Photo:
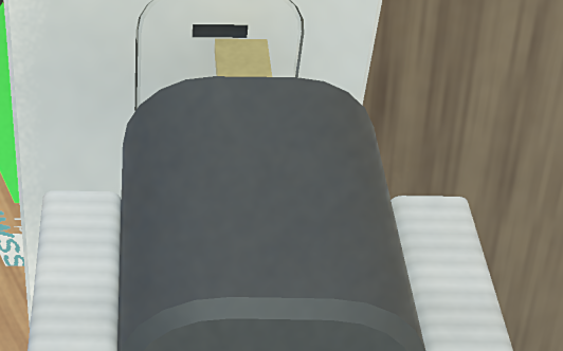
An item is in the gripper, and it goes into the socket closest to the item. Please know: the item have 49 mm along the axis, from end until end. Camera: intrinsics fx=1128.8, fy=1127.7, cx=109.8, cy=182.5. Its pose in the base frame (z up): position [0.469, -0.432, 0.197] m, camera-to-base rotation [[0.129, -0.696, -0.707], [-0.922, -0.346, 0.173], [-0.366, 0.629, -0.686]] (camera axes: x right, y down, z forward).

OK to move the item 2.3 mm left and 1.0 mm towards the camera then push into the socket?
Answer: Yes. It's already straight, so go ahead.
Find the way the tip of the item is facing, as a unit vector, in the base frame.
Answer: [-0.05, 0.34, -0.94]
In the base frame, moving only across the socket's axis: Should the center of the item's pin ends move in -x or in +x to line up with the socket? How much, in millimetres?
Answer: 0.4 mm +x
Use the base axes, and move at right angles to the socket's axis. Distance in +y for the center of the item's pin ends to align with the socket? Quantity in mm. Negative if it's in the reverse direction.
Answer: +2.4
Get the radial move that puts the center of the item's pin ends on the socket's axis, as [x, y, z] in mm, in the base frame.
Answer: [0.4, 2.4, 0.8]
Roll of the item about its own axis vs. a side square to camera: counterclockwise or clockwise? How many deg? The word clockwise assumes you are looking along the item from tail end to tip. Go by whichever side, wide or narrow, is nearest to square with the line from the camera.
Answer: 9 degrees clockwise
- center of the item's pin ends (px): (236, 83)
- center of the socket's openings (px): (216, 72)
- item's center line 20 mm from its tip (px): (247, 192)
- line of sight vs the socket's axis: 37 degrees
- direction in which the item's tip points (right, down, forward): [0.02, -0.67, 0.74]
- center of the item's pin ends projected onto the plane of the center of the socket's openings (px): (236, 77)
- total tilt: 0 degrees
